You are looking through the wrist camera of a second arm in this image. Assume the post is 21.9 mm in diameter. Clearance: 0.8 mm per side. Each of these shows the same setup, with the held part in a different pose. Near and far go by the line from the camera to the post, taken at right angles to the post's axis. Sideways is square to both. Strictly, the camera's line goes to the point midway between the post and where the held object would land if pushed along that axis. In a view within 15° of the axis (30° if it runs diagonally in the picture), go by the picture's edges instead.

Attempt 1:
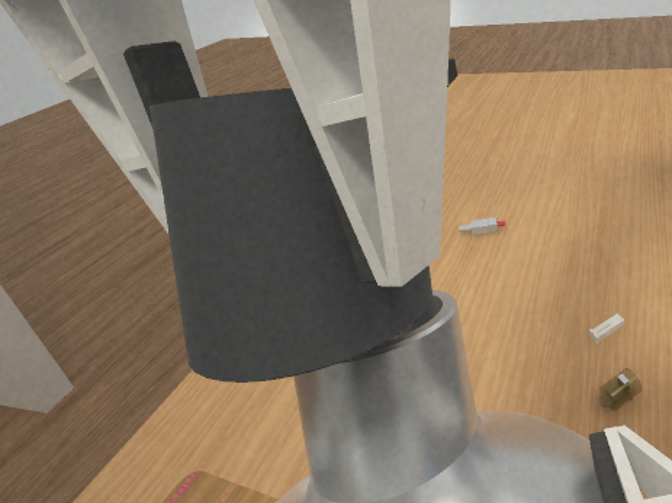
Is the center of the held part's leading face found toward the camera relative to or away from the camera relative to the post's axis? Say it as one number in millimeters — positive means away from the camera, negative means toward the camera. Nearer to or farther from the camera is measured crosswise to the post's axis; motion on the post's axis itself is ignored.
-4.8

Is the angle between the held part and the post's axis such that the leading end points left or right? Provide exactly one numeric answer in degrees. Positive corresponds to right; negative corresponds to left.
-2

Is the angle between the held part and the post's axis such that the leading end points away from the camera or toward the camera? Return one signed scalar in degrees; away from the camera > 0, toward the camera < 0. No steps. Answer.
5

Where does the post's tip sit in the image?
[376, 319]

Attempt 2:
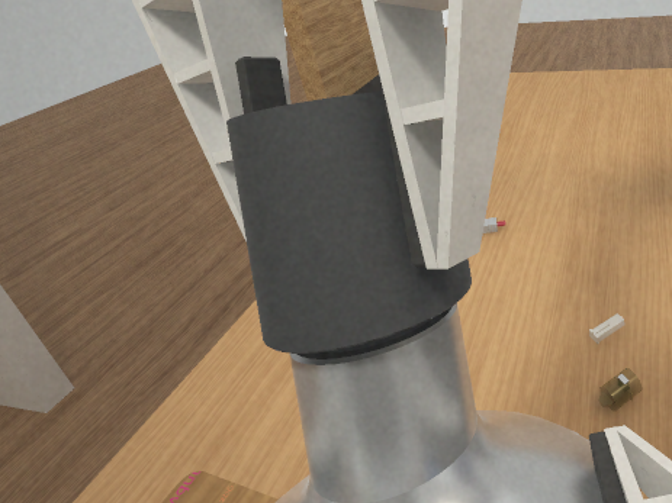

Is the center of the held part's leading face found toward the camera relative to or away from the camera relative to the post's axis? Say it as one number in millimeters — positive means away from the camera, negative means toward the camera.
0.0

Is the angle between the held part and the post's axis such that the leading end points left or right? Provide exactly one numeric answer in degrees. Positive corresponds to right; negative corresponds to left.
0

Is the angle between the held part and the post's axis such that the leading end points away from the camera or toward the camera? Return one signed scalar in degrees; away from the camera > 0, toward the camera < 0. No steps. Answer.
0

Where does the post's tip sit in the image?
[376, 319]

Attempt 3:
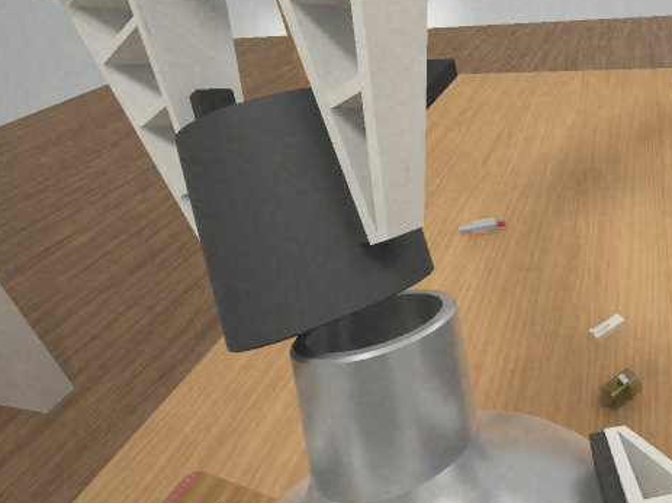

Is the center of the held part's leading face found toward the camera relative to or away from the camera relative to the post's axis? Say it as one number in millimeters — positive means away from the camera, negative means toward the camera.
2.5

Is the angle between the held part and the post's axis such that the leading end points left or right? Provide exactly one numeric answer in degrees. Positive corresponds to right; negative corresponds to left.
6

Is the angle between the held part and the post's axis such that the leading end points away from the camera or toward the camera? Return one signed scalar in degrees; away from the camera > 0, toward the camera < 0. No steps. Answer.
-9

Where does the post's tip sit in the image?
[376, 319]

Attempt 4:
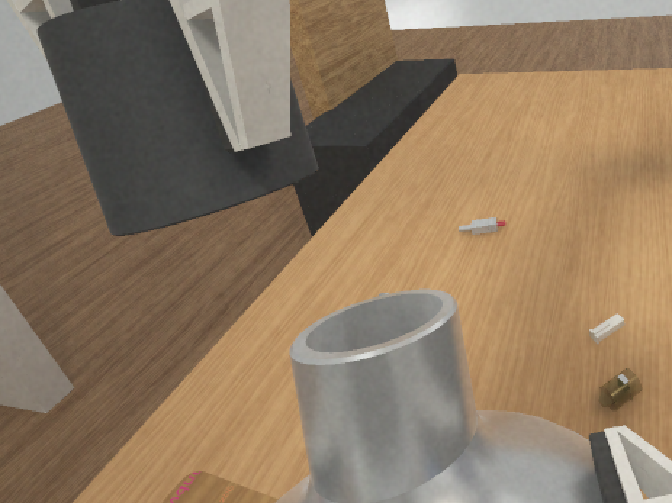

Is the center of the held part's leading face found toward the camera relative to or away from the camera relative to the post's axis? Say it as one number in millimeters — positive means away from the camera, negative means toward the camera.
15.4

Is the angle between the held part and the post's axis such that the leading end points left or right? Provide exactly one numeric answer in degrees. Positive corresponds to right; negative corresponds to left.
7

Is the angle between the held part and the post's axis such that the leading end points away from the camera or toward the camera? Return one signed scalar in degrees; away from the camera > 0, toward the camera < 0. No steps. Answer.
4

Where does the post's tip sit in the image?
[376, 319]

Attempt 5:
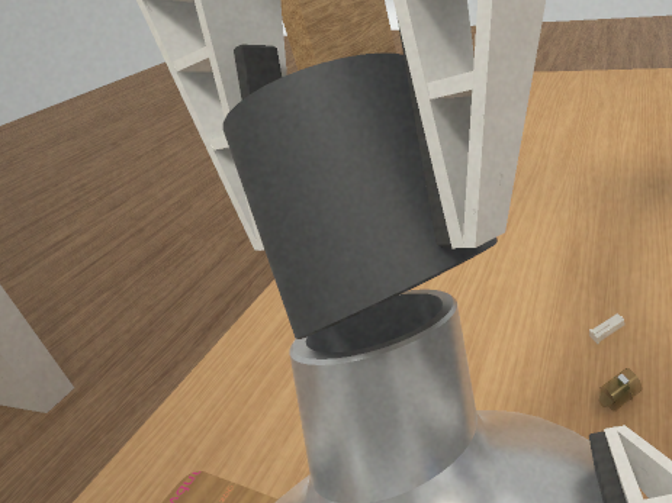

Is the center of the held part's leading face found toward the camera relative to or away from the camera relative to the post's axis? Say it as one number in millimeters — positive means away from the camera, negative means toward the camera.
-4.3

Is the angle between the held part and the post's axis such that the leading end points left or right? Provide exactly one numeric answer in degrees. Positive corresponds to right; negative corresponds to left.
11

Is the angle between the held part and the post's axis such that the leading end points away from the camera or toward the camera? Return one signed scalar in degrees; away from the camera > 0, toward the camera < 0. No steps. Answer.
-14

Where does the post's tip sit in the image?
[376, 319]

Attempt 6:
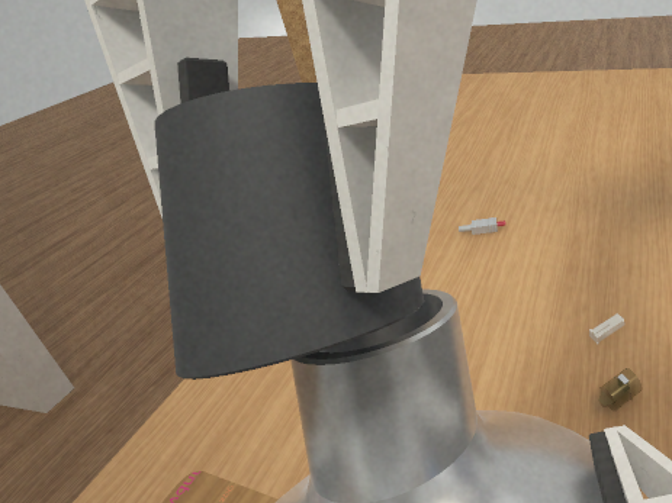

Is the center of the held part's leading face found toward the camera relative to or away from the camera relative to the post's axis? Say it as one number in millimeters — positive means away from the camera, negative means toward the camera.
-4.9

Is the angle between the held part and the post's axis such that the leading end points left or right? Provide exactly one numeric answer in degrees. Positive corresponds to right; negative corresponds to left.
-1

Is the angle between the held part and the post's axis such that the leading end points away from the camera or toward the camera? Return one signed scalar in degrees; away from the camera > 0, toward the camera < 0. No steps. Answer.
-10

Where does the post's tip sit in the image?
[376, 319]
